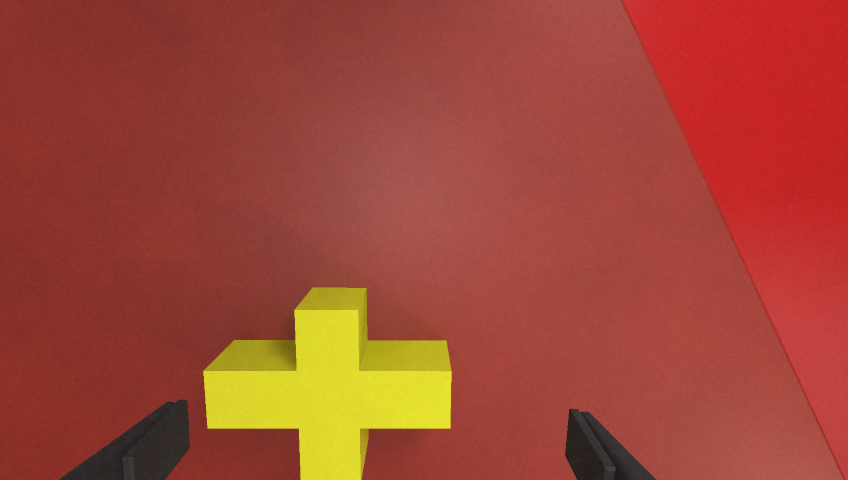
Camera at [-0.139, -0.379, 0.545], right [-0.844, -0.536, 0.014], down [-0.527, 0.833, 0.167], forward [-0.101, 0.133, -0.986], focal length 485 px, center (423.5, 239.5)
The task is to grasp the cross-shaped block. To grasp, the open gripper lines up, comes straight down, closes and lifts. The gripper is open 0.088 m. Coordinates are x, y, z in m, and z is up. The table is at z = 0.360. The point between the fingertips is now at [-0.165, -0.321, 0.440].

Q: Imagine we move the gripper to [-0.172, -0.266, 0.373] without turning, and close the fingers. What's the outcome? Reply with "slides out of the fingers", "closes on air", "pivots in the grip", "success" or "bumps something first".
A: success

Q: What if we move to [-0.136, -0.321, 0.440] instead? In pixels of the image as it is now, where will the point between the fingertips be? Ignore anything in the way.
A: [271, 365]

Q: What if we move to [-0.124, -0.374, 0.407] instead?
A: [361, 143]

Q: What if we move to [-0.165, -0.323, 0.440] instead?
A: [384, 420]
